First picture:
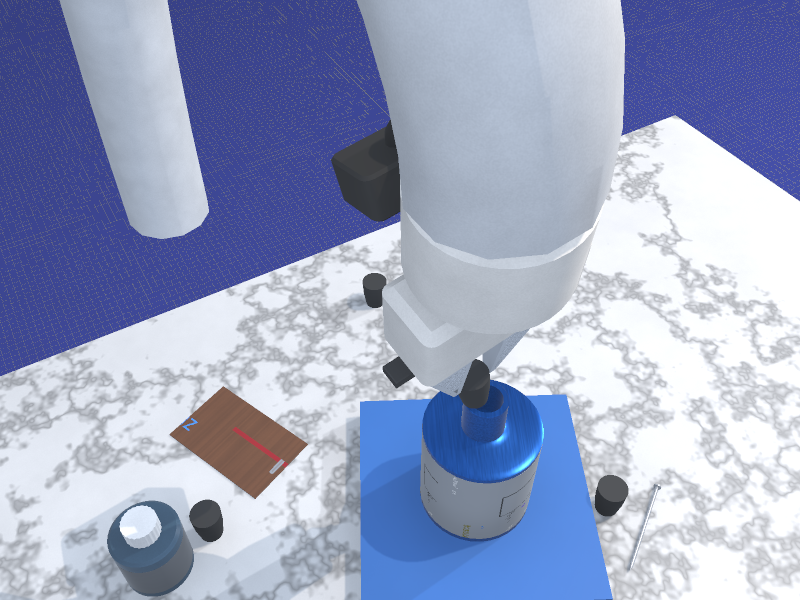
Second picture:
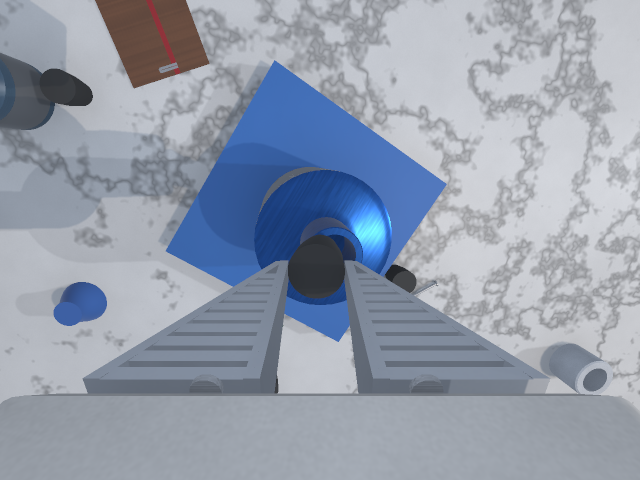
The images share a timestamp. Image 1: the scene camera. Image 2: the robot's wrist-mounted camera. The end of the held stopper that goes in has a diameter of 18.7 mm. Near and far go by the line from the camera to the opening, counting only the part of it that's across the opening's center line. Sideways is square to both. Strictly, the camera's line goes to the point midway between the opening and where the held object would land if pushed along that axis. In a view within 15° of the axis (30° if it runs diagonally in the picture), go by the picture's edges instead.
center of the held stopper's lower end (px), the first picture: (474, 396)
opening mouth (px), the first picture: (486, 398)
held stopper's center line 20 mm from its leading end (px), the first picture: (471, 378)
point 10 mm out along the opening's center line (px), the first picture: (487, 387)
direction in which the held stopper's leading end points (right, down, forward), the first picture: [0.15, 0.59, 0.80]
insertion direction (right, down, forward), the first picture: [0.00, 0.68, 0.73]
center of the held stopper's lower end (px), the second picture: (320, 252)
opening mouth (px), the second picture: (334, 256)
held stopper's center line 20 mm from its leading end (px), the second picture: (316, 268)
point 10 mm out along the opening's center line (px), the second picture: (338, 263)
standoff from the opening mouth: 0.35 cm
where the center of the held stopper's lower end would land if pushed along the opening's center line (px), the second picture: (319, 250)
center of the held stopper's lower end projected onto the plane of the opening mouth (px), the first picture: (474, 400)

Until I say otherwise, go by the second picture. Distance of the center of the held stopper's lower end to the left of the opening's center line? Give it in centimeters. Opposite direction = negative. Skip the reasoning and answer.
0.43

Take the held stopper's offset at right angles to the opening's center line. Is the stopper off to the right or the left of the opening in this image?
The left

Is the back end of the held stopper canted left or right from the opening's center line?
left

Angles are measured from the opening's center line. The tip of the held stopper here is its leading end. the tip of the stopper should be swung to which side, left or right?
left

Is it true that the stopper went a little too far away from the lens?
No

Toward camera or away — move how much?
5.7 mm away from the camera.

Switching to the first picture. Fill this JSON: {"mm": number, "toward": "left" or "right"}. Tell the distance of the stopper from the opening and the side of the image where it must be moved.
{"mm": 6.7, "toward": "right"}

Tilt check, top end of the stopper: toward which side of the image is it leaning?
Left

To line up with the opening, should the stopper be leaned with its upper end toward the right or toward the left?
Its upper end should be leaned toward the right.
